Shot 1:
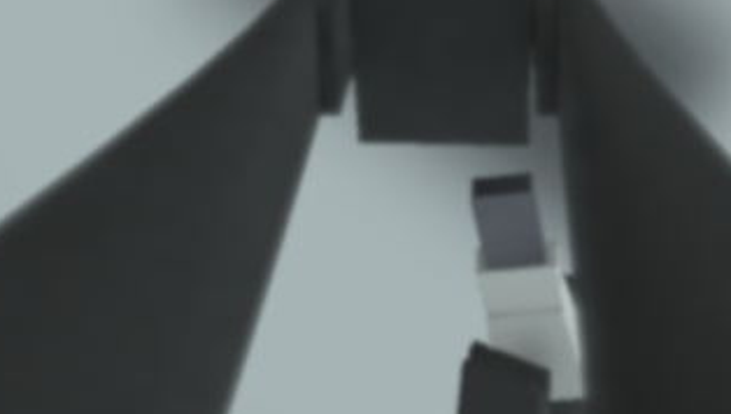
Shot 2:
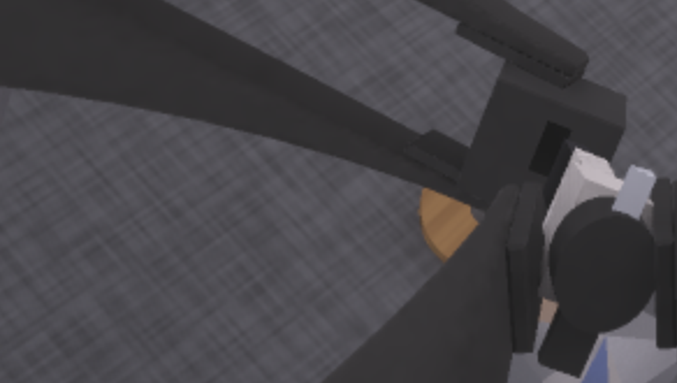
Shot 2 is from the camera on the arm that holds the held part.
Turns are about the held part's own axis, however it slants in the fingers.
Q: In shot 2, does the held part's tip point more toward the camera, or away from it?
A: Away
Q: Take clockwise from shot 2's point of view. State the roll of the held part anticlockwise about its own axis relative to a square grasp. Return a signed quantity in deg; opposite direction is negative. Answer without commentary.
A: -25
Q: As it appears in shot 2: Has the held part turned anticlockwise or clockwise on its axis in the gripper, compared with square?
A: Clockwise
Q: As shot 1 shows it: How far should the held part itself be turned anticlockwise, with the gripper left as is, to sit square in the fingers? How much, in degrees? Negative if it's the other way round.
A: -25
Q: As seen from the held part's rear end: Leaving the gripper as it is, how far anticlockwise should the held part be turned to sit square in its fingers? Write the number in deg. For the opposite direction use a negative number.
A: 25
